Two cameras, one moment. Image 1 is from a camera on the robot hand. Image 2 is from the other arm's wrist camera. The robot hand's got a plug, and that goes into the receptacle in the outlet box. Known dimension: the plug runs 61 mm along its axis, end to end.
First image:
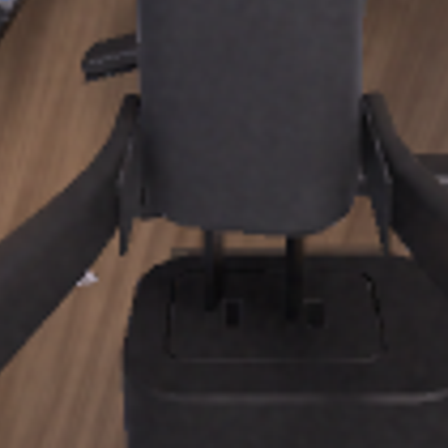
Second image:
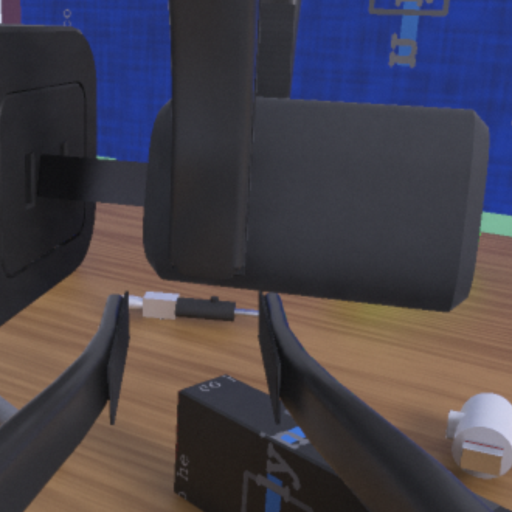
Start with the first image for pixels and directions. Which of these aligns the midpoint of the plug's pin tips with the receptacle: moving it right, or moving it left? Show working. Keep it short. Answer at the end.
Tip at (254, 307), receptacle at (273, 312)
Gap along the axis ≈ 0.2 mm
Pushed straight in, it lands at (254, 308)
Its miss has a component of 19.0 px left
Scale that way ≈ 6.51 px/mm
Offset = 19.0 / 6.51 = 2.9 mm
So: right
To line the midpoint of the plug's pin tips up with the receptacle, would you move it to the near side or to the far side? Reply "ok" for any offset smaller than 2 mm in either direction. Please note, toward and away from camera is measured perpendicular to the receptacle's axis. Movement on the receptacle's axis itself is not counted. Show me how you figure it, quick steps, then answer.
The first image: tip at (254, 307), receptacle at (273, 312)
The second image: tip at (56, 177), receptacle at (47, 173)
Let g be the gap along the axis, d the offset away from the first image's camera, and s the offset to the right in the first image
s ≈ -2.9 mm
In the first image it looks 0.7 mm out along the axis: 0.85 g + 0.52 d + 0.01 s = 0.7
In the second image it looks 0.5 mm across the axis (down is positive): 0.98 d + 0.19 s = 0.5
Solving: g = 0.2 mm, d = 1.1 mm
So: ok
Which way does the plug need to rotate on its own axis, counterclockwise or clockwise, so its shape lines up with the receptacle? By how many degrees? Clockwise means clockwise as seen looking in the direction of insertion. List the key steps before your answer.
Across its tip, its midline runs from (210, 302) to (300, 312)
Matched to the receptacle, that would run from (208, 307) to (300, 307)
So it's rolled about 13° clockwise
So: counterclockwise, 13°
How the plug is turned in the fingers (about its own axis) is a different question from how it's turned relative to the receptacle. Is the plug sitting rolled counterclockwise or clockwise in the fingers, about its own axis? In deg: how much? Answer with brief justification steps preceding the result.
Across its tip, its midline runs from (210, 302) to (300, 312)
Square in the fingers, that would run from (208, 307) to (300, 307)
So it's rolled about 13° clockwise
So: clockwise, 13°
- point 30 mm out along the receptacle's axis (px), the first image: (273, 129)
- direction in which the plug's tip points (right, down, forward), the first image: [0.02, 0.95, 0.31]
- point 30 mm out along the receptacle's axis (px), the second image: (242, 190)
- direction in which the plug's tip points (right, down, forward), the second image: [-0.96, -0.11, 0.24]
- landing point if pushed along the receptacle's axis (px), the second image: (55, 177)
